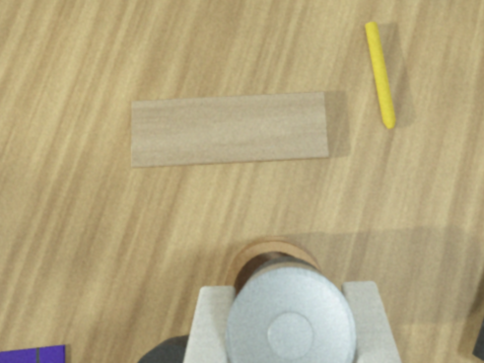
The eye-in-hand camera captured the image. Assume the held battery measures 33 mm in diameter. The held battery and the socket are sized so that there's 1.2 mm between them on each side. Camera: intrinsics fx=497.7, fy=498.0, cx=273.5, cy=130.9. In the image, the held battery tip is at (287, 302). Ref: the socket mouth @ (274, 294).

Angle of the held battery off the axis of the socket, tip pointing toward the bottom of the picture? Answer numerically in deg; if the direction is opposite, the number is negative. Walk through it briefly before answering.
Tip at (287, 302)
50 mm back along its center line: (290, 326)
If it were straight, that would be at (290, 328)
The difference has a component of 1.5 px toward the top of the picture
At about 3.87 px/mm, that's 1.5 / 3.87 = 0.4 mm
Its tail end leans asin(0.4 / 50) = 0° that way
=> 0
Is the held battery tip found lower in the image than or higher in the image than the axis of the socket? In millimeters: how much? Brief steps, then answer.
Tip at (287, 302), socket at (274, 294)
Gap along the axis ≈ 26.4 mm
Pushed straight in, it lands at (286, 293)
Its miss has a component of 1.0 px toward the top of the picture
Scale that way ≈ 2.47 px/mm
Offset = 1.0 / 2.47 = 0.4 mm
=> higher, 0.4 mm
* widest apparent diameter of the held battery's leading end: 93 px
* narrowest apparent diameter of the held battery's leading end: 88 px
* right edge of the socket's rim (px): (316, 294)
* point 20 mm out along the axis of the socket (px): (273, 300)
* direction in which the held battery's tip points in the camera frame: [0.01, 0.20, 0.98]
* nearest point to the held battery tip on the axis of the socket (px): (273, 303)
